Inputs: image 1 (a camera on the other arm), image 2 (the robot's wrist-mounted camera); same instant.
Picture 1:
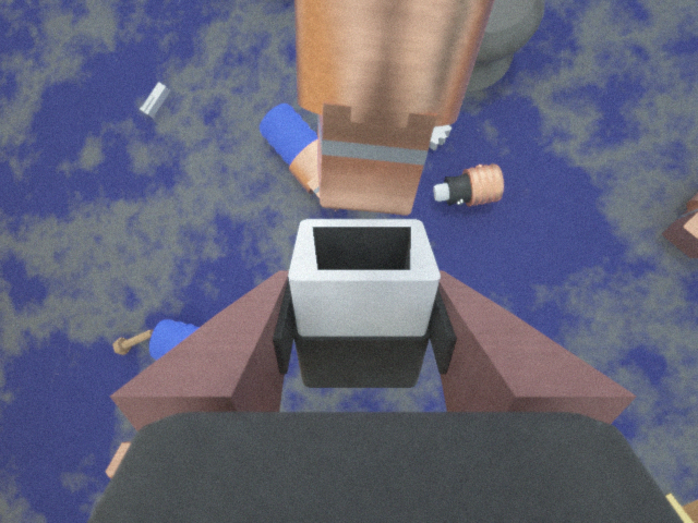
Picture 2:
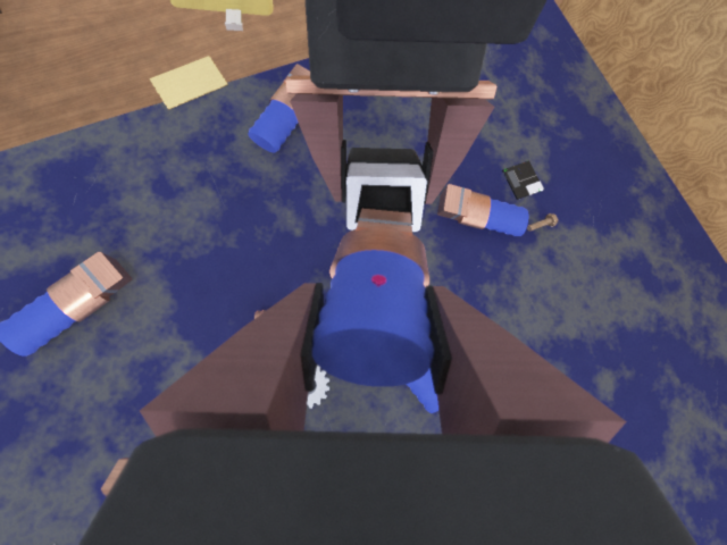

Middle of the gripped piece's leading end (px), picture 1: [365, 192]
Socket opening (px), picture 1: [362, 246]
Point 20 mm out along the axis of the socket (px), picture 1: [364, 184]
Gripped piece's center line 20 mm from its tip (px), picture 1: [375, 121]
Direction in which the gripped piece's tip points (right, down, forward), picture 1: [-0.09, 0.72, 0.69]
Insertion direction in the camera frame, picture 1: [0.00, 0.77, 0.64]
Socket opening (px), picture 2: [385, 205]
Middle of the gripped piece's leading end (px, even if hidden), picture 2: [384, 228]
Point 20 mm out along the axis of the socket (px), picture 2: [386, 221]
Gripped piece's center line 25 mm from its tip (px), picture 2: [382, 249]
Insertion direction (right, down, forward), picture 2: [0.01, -0.57, 0.82]
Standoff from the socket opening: 14.4 mm
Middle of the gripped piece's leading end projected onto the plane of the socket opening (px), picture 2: [383, 216]
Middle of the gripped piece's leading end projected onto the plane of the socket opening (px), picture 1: [363, 233]

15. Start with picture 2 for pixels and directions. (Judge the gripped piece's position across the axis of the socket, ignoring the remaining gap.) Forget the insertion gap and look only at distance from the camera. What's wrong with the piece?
Too far from the camera.

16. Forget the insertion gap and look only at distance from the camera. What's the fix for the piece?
Move it toward the camera.

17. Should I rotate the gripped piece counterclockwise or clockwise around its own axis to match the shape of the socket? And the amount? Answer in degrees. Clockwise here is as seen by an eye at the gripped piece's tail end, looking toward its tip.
2° counterclockwise

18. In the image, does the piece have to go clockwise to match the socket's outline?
No.

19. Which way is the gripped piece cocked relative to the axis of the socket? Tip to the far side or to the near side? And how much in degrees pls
5° to the far side

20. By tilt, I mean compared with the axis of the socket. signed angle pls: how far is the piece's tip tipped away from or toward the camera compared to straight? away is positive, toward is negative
+5°

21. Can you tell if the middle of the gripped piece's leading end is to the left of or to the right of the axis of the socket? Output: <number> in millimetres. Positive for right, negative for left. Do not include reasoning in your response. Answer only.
-1.6

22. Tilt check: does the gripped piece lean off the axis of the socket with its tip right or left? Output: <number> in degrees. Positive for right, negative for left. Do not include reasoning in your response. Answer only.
+4

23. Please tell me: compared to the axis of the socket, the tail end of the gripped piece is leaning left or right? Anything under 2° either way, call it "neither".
Left
